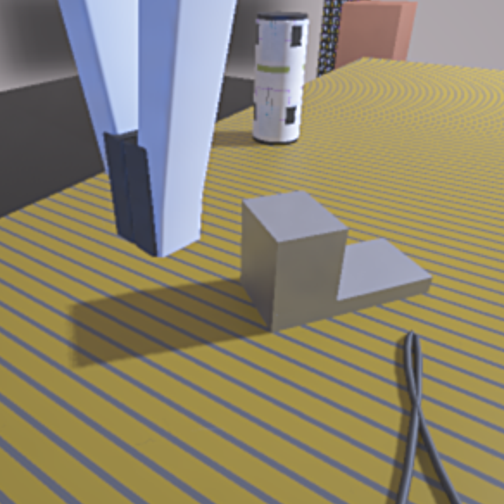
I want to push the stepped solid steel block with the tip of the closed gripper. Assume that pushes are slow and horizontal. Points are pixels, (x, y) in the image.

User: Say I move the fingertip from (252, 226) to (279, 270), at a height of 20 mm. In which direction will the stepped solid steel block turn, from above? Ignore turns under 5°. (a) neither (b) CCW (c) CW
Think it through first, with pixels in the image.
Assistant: In the image, it goes mostly down.
The center of mass is at (308, 262). Projected to the push's height, it's at (307, 267).
The push's line passes left of the center of mass.
Pushing down, left of the center of mass, turns it counterclockwise.
Answer: b
